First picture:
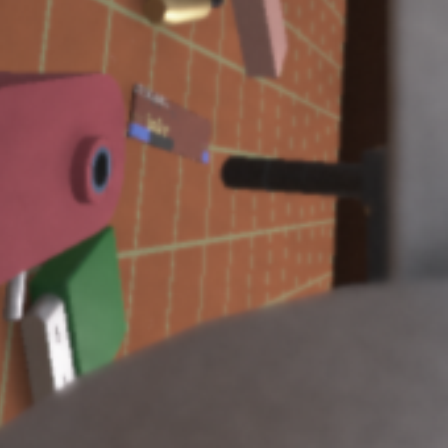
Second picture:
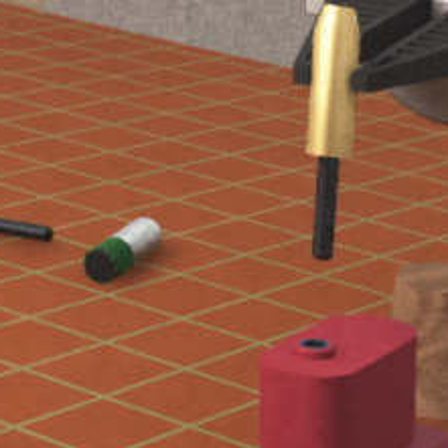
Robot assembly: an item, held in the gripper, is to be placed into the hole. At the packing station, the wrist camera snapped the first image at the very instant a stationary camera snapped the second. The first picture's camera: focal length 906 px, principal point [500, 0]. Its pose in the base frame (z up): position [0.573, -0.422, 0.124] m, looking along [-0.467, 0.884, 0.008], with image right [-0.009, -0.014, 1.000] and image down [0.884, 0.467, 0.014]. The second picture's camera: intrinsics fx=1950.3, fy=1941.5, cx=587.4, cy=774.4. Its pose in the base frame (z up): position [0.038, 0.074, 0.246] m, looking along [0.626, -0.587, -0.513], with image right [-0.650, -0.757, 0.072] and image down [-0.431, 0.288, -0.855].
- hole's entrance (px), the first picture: [100, 169]
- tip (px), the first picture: [225, 171]
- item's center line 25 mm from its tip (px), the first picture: [350, 180]
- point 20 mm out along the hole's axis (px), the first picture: [203, 170]
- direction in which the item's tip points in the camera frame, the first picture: [-0.98, -0.03, 0.17]
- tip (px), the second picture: [322, 259]
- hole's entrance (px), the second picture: [314, 343]
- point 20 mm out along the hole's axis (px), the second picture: [314, 279]
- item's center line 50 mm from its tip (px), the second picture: [333, 83]
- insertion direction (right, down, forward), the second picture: [-0.07, 0.86, 0.51]
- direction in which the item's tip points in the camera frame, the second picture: [-0.12, 0.93, 0.35]
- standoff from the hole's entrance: 25.4 mm
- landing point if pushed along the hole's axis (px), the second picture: [321, 341]
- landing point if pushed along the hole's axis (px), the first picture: [92, 169]
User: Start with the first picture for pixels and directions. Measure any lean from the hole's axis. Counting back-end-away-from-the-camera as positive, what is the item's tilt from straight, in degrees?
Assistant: -10 degrees
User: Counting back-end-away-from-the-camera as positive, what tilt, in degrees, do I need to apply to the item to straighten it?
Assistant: 10 degrees
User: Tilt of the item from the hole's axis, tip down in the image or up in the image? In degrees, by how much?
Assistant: up, 3 degrees
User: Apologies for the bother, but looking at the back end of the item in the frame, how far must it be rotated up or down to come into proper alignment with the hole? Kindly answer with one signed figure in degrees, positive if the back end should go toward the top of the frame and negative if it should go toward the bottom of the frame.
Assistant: +3°
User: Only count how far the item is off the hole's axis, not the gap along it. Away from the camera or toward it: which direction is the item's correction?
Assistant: Away from the camera.
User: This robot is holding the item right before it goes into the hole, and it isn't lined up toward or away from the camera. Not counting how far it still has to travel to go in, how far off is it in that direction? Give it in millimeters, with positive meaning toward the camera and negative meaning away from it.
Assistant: +3.6 mm
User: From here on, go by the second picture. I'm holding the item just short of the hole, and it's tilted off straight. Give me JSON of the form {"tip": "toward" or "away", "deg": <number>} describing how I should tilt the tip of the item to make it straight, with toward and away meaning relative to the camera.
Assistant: {"tip": "away", "deg": 10}
